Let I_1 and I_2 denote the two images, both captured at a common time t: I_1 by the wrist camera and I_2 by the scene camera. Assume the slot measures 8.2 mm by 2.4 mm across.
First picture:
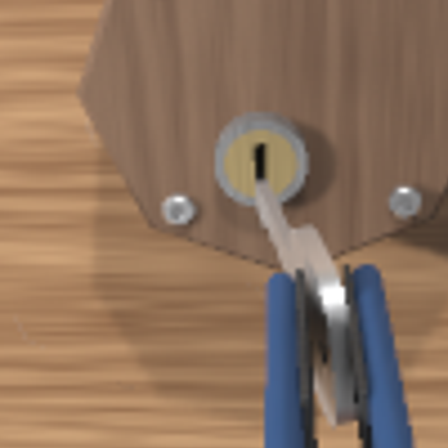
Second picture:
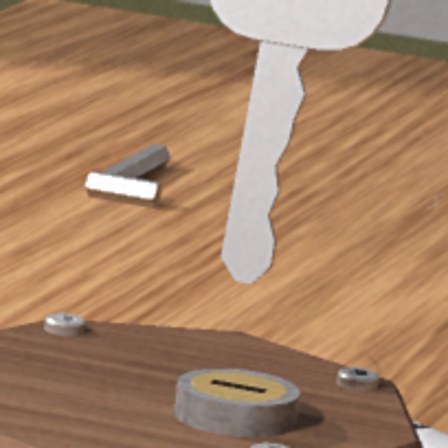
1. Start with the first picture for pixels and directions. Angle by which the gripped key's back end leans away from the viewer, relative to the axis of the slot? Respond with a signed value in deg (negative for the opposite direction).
0
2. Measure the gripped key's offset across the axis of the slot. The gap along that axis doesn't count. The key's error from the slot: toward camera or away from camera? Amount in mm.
Toward camera, 1 mm.
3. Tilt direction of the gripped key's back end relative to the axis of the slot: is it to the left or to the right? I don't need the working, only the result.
right
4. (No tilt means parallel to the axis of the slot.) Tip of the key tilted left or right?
Left
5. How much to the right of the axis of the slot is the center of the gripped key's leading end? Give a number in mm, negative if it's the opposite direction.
0
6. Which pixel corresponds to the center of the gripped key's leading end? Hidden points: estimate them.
(260, 193)
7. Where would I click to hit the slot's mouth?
(260, 164)
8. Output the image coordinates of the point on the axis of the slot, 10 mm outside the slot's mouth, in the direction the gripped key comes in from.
(260, 186)
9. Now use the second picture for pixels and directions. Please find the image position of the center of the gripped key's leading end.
(244, 282)
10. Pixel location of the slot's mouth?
(238, 386)
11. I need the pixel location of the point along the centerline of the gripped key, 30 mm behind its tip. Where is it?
(283, 72)
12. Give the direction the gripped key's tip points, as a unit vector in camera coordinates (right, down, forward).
[-0.16, 0.97, 0.19]
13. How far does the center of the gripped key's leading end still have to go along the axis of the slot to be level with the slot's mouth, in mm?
15 mm
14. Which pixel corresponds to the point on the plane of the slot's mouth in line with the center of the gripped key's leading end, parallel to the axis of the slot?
(232, 385)
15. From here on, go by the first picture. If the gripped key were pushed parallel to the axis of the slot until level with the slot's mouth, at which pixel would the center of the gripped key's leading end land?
(260, 160)
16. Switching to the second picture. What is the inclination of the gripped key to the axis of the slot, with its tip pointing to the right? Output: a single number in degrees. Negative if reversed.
-4
